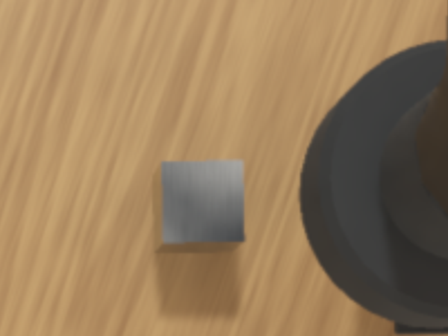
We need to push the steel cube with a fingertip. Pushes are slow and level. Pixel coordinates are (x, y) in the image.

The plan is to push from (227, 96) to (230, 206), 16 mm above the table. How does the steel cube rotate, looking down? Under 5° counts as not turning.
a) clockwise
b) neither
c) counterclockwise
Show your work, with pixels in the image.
In the image, it goes mostly down.
The center of mass is at (197, 207).
The push's line passes right of the center of mass.
Pushing down, right of the center of mass, turns it clockwise.
Answer: a
